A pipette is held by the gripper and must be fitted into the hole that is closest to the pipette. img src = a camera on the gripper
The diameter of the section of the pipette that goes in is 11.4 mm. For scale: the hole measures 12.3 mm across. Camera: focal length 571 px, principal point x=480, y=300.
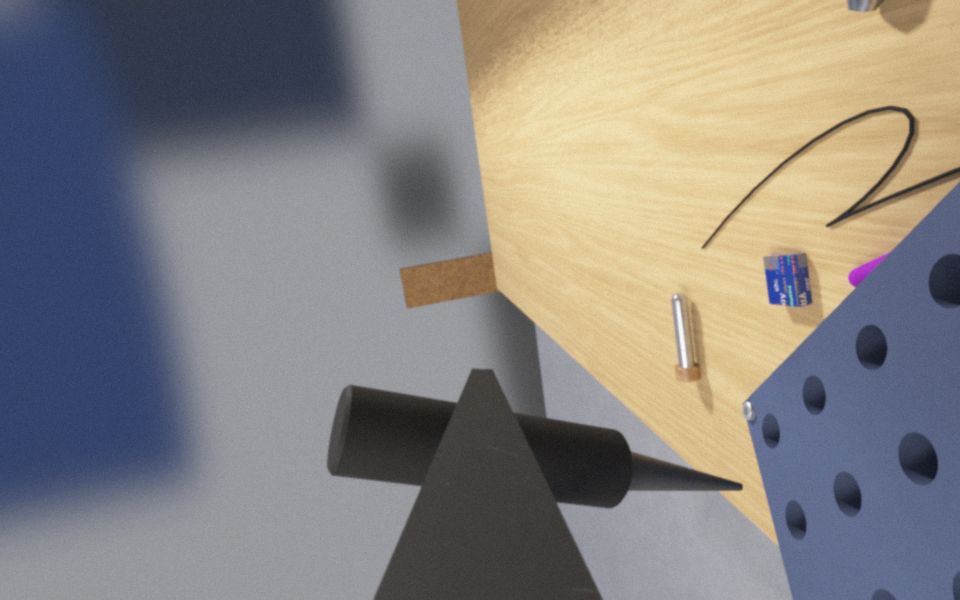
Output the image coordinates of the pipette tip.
x=740, y=486

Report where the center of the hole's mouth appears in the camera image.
x=847, y=493

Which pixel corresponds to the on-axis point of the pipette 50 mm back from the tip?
x=588, y=465

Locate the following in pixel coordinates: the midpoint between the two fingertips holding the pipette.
x=479, y=435

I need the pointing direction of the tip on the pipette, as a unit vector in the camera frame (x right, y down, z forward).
[0.93, 0.21, 0.31]

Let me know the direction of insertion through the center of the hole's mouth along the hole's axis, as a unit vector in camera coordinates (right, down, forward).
[1.00, 0.03, 0.01]

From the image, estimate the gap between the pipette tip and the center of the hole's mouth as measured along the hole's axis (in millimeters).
29.4 mm

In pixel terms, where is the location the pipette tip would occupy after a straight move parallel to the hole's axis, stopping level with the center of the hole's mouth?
x=841, y=489

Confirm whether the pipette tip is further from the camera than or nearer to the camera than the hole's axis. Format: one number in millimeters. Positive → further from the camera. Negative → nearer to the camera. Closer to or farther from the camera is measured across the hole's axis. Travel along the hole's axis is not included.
2.0

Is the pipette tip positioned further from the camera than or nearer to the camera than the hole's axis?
Further

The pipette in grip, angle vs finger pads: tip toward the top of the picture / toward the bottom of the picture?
Down

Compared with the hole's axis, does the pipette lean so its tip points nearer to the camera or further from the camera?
Further

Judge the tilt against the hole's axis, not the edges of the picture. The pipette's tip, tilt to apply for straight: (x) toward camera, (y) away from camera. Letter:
x

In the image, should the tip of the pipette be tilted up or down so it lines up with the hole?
up

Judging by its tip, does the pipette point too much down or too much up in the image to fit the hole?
down

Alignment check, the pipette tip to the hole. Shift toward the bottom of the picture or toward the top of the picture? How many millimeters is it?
Down, 1.2 mm

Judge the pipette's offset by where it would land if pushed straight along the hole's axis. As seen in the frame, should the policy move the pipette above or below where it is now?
Below

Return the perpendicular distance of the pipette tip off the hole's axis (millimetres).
2.3 mm

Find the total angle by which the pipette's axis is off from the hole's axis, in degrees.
21°
